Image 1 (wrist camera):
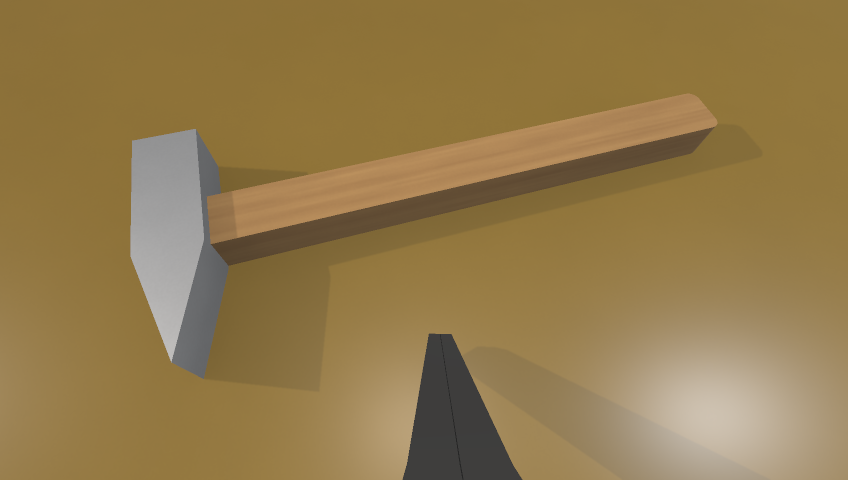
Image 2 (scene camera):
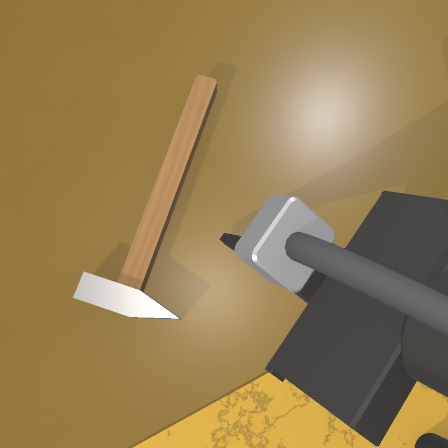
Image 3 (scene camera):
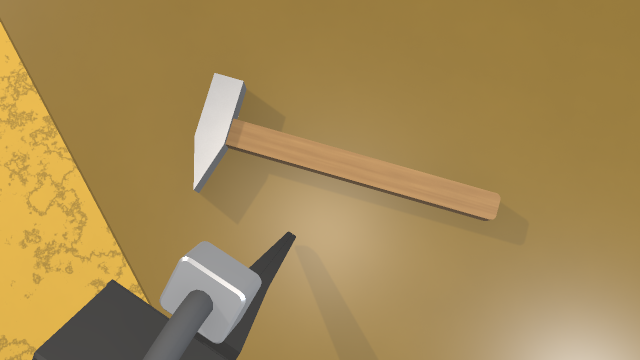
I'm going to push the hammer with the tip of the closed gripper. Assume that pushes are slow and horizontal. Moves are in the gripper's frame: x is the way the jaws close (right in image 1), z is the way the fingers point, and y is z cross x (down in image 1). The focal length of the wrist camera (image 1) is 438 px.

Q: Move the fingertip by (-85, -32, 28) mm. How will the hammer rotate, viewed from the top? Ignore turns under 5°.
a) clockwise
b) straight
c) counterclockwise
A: b
